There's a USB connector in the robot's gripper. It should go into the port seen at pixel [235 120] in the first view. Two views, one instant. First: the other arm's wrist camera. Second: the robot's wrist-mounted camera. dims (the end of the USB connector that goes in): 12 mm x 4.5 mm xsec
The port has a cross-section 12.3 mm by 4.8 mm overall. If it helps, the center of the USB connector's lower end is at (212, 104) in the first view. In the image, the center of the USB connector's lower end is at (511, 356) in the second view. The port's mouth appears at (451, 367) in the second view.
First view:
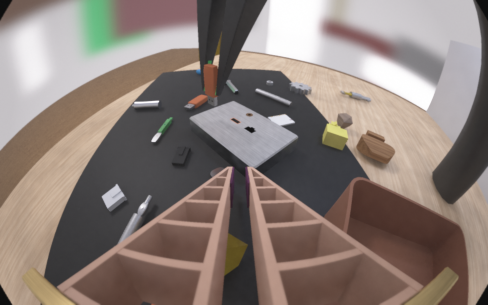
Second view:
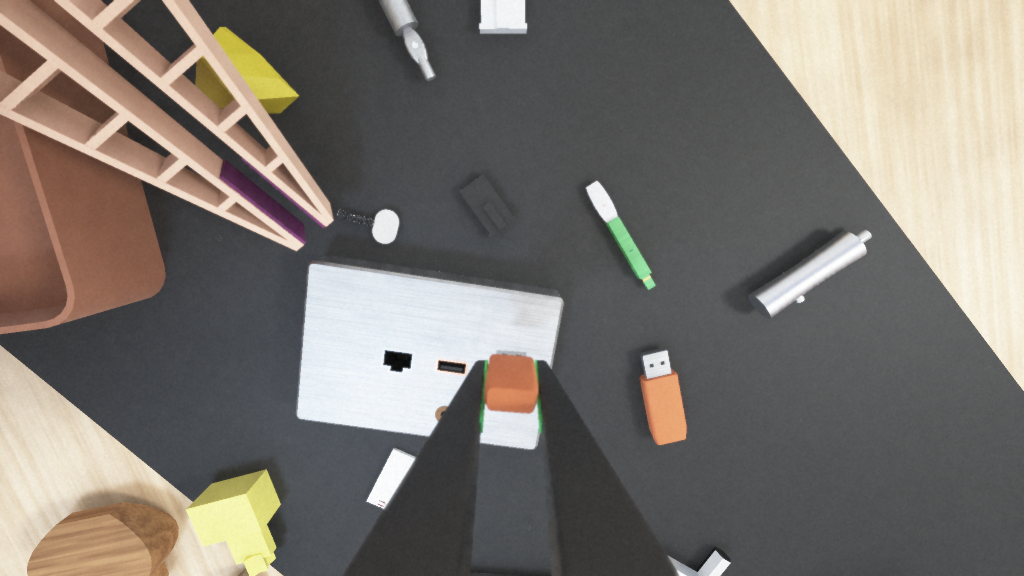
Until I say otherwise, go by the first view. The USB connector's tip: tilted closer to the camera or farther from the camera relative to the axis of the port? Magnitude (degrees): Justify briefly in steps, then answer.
If it were straight, the USB connector would be seen about 64° from end-on
It's seen about 61° from end-on
Its rear end leans 64 - 61 = 3° closer to the camera, so its tip points farther from the camera
Answer: farther, 3°
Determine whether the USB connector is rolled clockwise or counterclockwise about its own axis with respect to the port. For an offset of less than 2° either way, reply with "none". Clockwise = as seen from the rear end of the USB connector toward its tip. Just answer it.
counterclockwise
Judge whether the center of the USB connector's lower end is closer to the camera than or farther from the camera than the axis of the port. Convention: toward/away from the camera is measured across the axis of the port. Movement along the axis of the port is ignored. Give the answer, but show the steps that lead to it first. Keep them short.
The first view: tip at (212, 104), port at (235, 120)
The second view: tip at (511, 356), port at (451, 367)
Let g be the gap along the axis, d the offset away from the first view's camera, and s the offset to the right in the first view
s ≈ -26.2 mm
In the first view it looks 18.9 mm out along the axis: 0.85 g + 0.52 d + 0.04 s = 18.9
In the second view it looks 21.8 mm across the axis (right is positive): 0.86 d - 0.52 s = 21.8
Solving: g = 17.7 mm, d = 9.5 mm
Answer: farther
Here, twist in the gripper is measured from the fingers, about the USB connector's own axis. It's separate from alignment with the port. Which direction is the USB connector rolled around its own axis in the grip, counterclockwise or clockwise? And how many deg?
clockwise, 5°
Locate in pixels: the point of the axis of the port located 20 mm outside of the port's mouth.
(236, 105)
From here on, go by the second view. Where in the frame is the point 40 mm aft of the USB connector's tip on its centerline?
(511, 393)
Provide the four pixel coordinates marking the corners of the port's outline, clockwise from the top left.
(438, 359), (466, 363), (464, 374), (436, 370)
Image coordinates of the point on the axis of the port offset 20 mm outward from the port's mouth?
(446, 385)
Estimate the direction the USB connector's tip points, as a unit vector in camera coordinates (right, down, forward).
[0.00, -0.14, 0.99]
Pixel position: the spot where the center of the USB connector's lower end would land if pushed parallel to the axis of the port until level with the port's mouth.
(509, 342)
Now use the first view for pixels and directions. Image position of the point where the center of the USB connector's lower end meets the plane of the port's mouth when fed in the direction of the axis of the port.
(213, 117)
